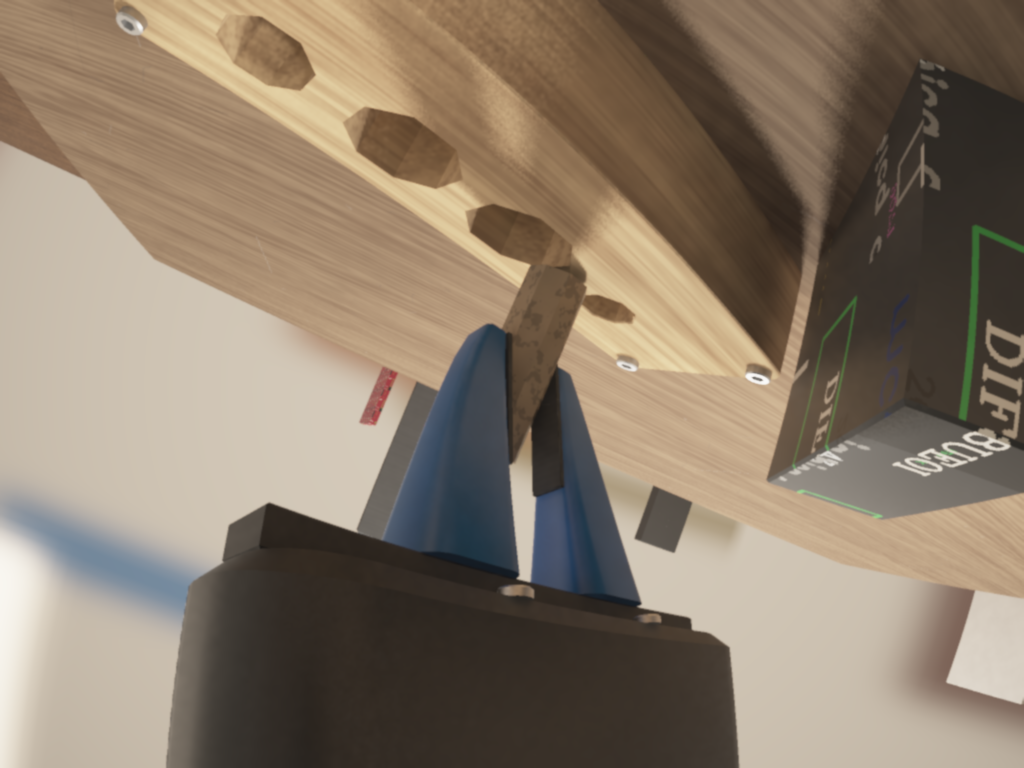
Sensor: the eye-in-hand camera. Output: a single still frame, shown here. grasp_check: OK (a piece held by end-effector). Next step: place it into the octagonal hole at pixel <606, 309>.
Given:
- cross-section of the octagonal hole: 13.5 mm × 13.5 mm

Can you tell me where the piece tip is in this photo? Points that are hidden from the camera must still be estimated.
(558, 280)
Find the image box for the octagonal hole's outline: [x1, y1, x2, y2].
[579, 295, 634, 323]
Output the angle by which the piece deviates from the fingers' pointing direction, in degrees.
33
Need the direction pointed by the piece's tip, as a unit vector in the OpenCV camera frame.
[0.39, -0.91, 0.16]
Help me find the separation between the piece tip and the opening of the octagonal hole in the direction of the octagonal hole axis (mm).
1.9
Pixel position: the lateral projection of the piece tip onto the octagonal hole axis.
(604, 316)
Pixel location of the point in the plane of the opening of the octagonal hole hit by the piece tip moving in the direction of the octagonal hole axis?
(561, 273)
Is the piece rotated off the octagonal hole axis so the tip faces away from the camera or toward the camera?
Toward
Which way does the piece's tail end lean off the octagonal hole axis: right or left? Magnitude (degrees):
2° left
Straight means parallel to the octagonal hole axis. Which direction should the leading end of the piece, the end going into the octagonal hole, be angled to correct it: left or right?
left
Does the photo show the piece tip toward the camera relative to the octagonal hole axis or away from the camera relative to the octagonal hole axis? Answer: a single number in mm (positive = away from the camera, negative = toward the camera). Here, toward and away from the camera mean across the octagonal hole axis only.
-10.9
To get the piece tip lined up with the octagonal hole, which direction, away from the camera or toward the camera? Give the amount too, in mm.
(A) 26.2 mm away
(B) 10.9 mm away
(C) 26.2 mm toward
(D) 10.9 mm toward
B
